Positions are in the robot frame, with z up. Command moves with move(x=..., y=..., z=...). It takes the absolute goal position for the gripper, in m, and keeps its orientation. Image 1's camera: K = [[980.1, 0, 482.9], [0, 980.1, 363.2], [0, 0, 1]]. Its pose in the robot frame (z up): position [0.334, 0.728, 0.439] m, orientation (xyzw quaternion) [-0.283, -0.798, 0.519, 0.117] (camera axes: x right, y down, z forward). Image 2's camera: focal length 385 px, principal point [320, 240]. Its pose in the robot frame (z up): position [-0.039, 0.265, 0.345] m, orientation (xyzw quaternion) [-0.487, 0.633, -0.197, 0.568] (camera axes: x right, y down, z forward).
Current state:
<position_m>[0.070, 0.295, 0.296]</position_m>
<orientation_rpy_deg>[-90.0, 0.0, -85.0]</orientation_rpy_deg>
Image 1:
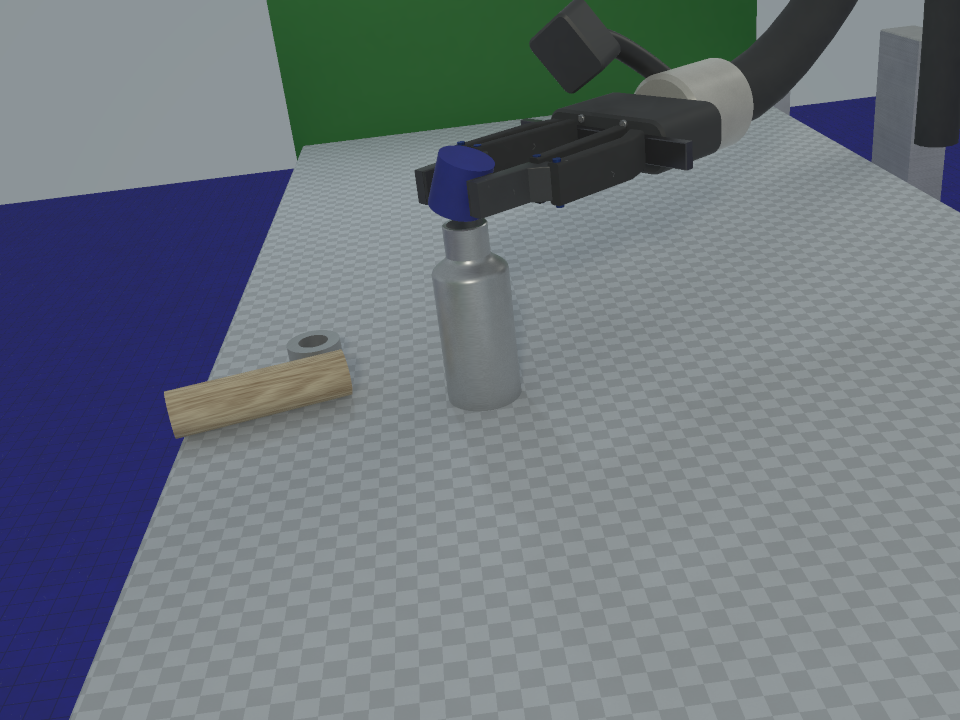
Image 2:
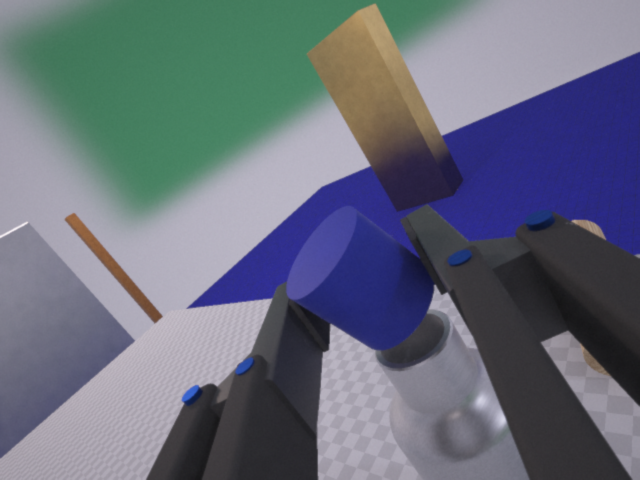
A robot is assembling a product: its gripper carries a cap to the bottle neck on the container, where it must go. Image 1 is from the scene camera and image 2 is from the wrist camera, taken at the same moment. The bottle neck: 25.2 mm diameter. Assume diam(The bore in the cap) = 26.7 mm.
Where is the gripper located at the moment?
[0.070, 0.295, 0.296]
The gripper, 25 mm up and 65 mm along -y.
move(x=0.070, y=0.230, z=0.321)
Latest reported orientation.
[-90.0, 0.0, -85.0]
